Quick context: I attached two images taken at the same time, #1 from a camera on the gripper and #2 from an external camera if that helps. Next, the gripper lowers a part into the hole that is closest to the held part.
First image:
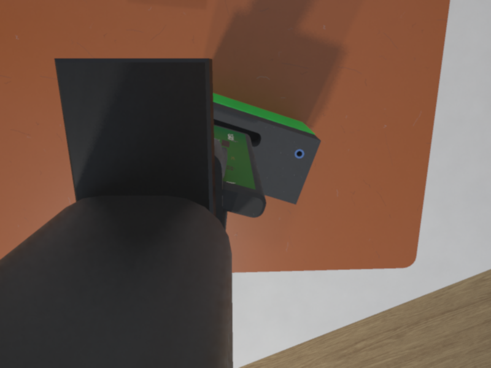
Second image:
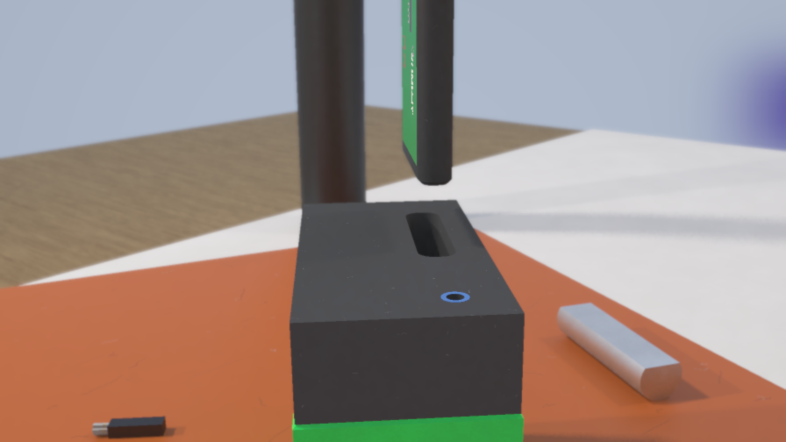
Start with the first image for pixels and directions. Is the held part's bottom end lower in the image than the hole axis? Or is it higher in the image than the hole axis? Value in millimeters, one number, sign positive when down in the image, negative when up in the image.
-3

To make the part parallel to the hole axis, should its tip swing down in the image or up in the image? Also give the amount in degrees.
Down, 0.7°

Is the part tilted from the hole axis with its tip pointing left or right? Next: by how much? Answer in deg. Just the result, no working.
Left, 1.8°

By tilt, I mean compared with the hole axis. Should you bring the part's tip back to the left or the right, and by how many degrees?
The right, 1.8°

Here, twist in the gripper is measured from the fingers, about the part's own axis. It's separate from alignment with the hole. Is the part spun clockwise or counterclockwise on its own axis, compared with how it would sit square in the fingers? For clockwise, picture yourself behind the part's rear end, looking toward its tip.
Clockwise

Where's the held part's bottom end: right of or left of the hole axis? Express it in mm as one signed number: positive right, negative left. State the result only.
-8

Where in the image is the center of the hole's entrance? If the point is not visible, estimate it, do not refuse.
(230, 132)

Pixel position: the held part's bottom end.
(217, 132)

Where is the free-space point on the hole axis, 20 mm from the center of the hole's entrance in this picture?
(229, 137)

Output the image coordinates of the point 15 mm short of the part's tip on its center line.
(216, 137)

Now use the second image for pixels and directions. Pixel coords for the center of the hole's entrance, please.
(429, 232)

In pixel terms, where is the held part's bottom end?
(425, 167)

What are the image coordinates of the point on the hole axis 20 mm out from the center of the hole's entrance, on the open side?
(429, 168)

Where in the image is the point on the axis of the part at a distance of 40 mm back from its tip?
(425, 34)

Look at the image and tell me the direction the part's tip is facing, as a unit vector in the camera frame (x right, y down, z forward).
[0.01, 0.95, 0.31]

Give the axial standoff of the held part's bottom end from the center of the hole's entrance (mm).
18 mm

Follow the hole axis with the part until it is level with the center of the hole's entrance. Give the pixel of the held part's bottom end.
(425, 224)

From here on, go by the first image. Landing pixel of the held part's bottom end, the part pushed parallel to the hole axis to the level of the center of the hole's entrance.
(219, 128)

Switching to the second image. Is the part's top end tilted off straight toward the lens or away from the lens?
Toward the lens, 2.0 degrees.

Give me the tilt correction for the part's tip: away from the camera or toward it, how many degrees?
Toward the camera, 2.0°

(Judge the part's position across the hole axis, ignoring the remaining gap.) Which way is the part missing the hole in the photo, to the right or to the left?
It's missing it to the left.

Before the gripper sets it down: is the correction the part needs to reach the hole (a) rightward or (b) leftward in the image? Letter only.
a

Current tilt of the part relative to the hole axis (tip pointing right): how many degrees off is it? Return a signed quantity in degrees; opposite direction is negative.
-0.1

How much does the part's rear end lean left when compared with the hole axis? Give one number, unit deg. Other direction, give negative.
-0.1
